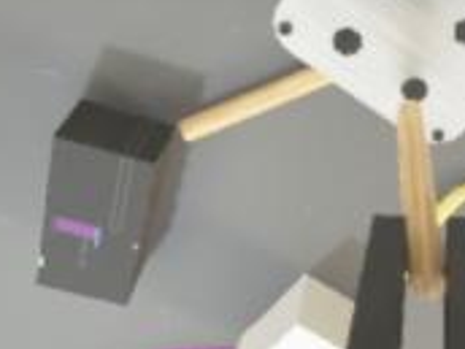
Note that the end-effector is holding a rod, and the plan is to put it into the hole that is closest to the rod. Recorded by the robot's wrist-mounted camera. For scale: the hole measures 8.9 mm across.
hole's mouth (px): [414, 90]
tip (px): [409, 112]
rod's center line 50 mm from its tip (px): [420, 217]
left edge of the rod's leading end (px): [395, 113]
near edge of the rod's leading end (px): [410, 100]
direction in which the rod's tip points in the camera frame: [-0.07, -0.57, 0.82]
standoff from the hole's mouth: 12.1 mm
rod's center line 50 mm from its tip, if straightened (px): [408, 216]
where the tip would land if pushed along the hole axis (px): [410, 93]
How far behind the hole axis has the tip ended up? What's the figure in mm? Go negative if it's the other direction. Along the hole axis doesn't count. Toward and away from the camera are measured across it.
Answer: 0.9
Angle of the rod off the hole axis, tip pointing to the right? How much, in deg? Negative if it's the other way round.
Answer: -3
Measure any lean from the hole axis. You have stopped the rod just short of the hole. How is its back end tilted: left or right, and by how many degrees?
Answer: Right, 3°
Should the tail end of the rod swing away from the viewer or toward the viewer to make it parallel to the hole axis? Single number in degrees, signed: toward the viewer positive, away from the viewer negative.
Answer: 1
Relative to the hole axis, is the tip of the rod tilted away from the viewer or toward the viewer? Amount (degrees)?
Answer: toward, 1°
